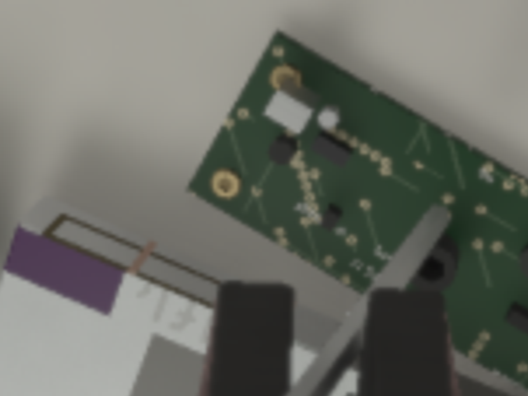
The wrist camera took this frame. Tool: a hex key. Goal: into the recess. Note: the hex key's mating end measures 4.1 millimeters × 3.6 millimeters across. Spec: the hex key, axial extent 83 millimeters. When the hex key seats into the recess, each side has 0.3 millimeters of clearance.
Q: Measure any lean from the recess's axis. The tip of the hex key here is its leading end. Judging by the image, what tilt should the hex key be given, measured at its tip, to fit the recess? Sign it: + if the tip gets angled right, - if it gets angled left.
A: -7°

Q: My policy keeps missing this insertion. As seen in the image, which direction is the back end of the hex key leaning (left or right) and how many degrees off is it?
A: Left, 7 degrees

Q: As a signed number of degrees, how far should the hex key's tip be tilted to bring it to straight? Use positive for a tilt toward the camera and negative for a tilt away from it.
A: +6°

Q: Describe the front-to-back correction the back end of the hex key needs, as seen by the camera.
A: Leaning away from the camera

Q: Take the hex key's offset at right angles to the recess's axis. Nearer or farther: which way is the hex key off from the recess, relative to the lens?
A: Nearer

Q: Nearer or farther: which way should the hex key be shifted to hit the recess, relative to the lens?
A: Farther

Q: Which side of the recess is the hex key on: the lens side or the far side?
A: the lens side
